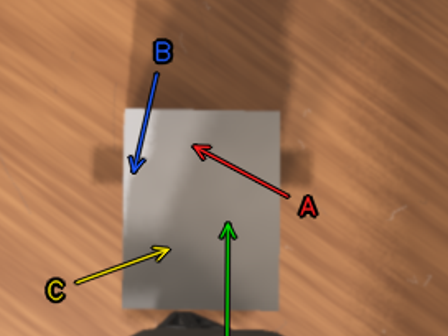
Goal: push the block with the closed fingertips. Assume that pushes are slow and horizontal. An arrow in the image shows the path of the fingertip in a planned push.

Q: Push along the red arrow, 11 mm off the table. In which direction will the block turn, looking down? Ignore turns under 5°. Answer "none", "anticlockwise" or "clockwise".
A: anticlockwise
